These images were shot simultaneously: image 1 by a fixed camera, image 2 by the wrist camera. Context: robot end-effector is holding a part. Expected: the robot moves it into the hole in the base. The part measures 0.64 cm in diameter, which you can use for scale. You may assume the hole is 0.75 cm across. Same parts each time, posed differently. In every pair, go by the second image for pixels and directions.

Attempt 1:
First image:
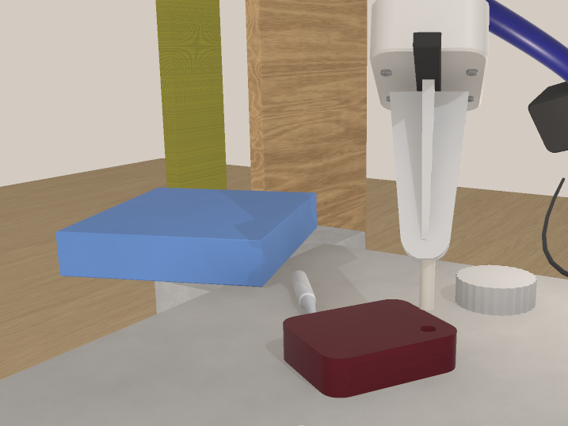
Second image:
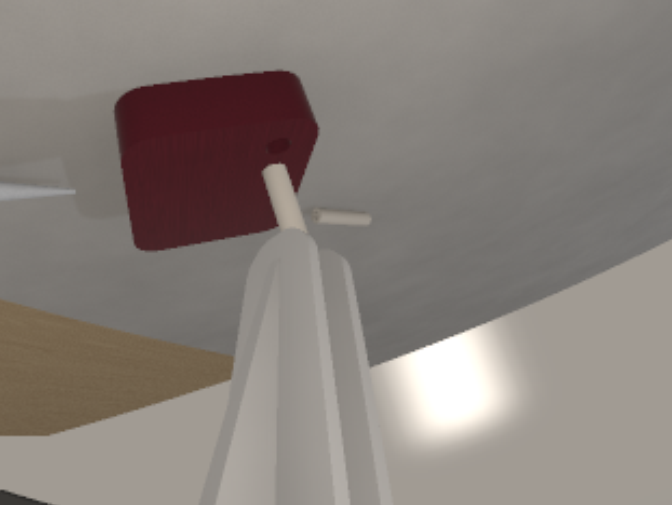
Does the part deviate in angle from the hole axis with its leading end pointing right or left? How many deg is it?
0 deg

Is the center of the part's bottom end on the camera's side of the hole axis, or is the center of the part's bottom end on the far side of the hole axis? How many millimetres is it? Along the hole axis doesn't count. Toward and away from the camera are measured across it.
Camera's side, 2.5 mm

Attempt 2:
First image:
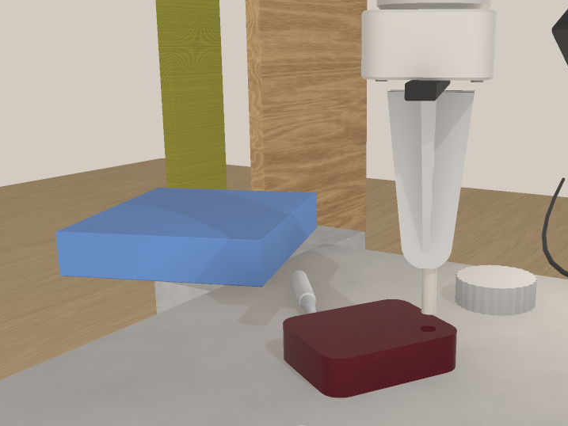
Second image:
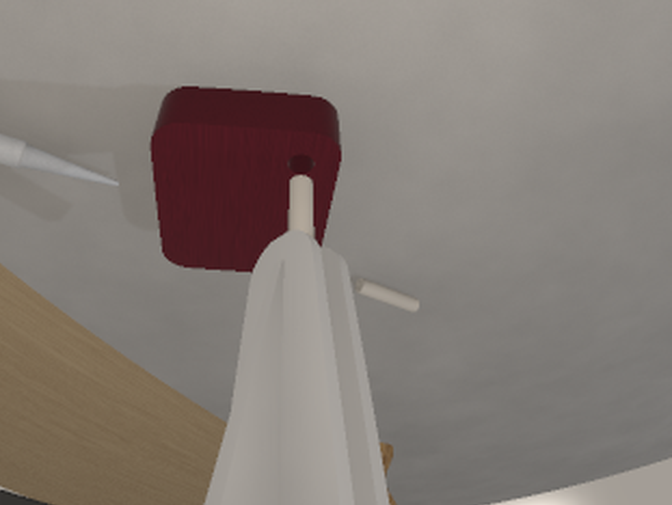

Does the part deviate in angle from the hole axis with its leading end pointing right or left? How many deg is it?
0 deg

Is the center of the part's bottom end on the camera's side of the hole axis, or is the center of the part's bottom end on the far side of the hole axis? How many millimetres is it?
0.0 mm

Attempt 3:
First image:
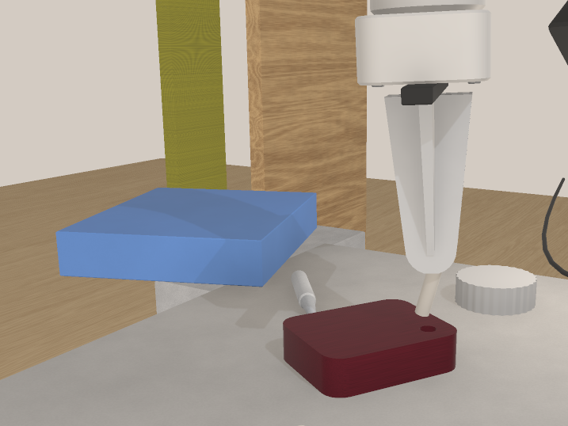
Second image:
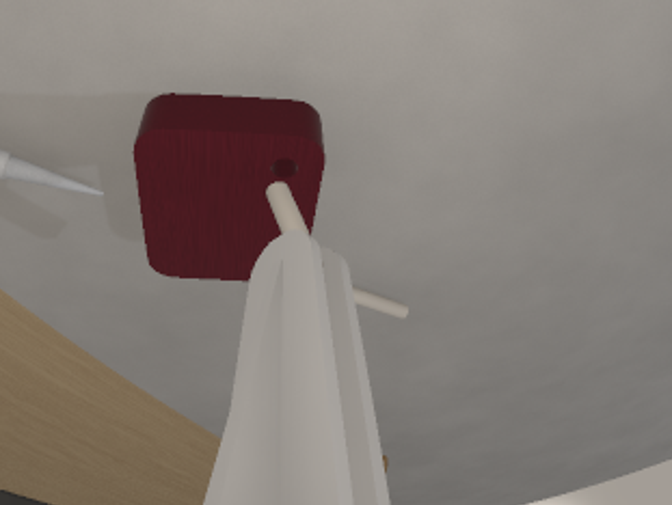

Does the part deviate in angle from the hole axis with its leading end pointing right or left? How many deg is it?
Left, 15 deg

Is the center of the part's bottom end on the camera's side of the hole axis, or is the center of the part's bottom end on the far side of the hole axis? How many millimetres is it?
Far side, 2.0 mm

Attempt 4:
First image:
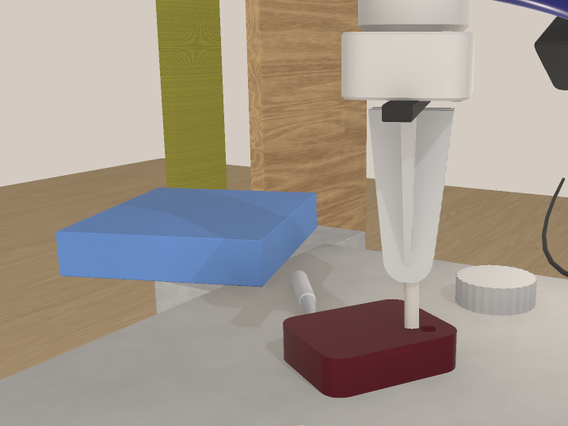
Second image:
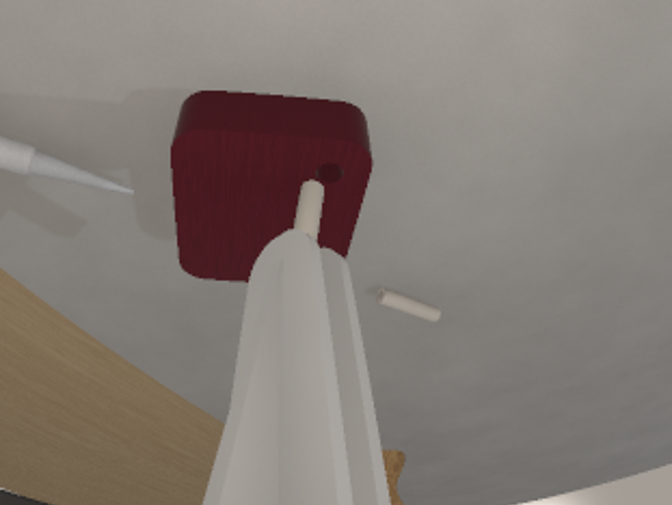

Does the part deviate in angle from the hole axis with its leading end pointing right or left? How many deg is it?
Right, 7 deg

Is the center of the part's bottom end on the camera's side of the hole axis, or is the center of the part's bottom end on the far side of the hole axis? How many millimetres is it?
Far side, 5.3 mm
